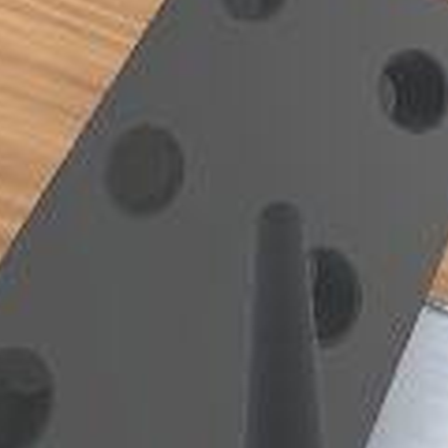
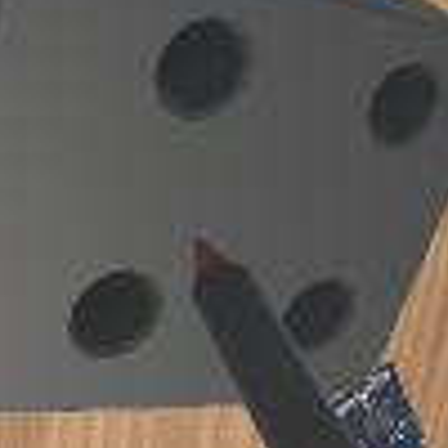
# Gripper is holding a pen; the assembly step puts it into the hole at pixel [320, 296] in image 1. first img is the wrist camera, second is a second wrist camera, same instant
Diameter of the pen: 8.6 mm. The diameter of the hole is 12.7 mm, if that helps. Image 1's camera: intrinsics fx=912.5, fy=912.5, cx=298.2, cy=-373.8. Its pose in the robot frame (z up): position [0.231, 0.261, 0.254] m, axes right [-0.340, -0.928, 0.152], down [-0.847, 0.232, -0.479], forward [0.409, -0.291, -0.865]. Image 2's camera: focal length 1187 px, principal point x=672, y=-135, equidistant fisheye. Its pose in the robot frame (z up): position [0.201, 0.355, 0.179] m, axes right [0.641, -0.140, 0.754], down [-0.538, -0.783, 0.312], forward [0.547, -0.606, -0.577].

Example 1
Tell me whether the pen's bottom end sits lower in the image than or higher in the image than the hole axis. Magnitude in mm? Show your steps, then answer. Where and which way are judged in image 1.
Leading end at x=279, y=204, hole at x=320, y=296
Gap along the axis ≈ 1.2 mm
Pushed straight in, it lands at x=278, y=204
Its miss has a component of 92.7 px toward the top of the picture
Scale that way ≈ 6.97 px/mm
Offset = 92.7 / 6.97 = 13.3 mm
=> Higher, 13.3 mm

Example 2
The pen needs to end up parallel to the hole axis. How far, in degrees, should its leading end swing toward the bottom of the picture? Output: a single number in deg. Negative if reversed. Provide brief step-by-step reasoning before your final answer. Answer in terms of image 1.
Leading end at x=279, y=204
50 mm back along its center line: x=281, y=350
If it were straight, that would be at x=331, y=231
The difference has a component of 119.5 px toward the bottom of the picture
At about 9.85 px/mm, that's 119.5 / 9.85 = 12.1 mm
Its rear end leans asin(12.1 / 50) = 14° that way, so its leading end points toward the top of the picture
=> 14

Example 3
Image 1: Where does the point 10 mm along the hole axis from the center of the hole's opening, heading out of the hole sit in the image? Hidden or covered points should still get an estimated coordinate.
x=331, y=305

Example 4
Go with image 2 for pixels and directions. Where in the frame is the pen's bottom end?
x=197, y=239

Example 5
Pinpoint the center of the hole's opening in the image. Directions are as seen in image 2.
x=116, y=315

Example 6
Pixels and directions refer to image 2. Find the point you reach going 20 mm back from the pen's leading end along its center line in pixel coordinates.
x=243, y=325

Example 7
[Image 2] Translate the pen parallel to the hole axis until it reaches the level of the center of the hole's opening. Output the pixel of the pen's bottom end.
x=193, y=234

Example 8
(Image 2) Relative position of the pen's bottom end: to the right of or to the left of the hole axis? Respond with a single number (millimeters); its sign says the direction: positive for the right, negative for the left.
15.1

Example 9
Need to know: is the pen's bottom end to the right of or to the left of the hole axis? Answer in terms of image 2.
Right

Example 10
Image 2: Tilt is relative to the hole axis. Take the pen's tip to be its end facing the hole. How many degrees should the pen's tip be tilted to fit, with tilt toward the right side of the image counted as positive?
-10°

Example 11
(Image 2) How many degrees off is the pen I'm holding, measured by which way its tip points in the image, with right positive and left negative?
10°

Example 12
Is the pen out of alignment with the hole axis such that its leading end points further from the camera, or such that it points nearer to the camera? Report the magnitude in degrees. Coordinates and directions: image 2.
Further, 12 degrees

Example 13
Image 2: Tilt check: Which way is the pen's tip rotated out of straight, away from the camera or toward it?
The tip is rotated 12° away from the camera.
